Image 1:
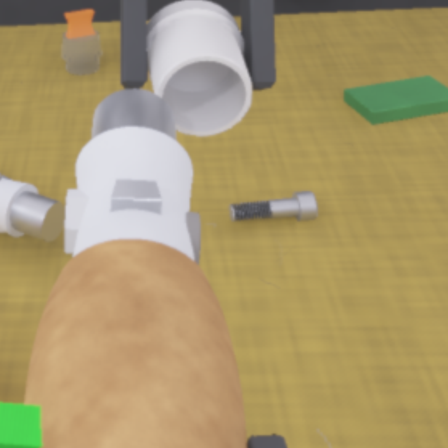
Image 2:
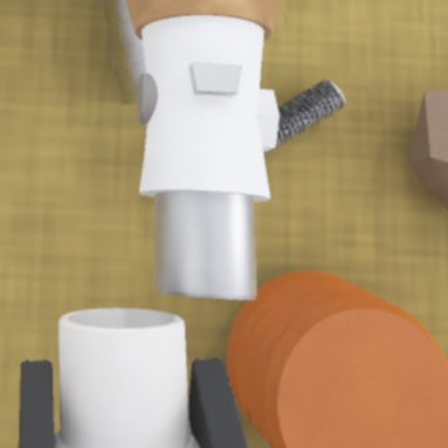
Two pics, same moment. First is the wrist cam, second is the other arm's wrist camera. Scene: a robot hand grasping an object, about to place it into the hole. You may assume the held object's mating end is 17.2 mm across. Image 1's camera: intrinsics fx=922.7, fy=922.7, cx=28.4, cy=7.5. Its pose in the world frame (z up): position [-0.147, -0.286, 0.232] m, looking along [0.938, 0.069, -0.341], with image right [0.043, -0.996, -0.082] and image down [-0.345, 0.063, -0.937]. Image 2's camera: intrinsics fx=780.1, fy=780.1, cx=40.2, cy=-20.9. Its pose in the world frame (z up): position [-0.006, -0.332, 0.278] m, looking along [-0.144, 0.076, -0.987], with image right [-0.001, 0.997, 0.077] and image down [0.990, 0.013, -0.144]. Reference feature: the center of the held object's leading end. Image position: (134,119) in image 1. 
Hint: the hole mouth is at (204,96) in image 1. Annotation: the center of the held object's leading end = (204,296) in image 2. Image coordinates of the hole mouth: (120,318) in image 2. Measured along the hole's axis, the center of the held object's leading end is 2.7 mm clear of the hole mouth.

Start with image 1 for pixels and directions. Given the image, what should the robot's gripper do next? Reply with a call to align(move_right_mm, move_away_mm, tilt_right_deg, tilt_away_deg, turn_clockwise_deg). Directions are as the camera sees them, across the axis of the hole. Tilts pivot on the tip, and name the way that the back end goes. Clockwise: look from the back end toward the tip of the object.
align(15.3, -0.9, 5, -5, 0)
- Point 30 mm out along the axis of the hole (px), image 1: (226,183)
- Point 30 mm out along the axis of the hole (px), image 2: (115,132)
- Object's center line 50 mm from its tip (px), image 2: (201,16)
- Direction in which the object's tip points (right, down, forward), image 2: [-0.06, 0.94, -0.34]
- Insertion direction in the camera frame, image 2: [0.01, 0.97, -0.25]
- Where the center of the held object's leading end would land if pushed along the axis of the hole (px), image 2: (205,313)
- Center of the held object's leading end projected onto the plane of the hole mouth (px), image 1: (133,112)
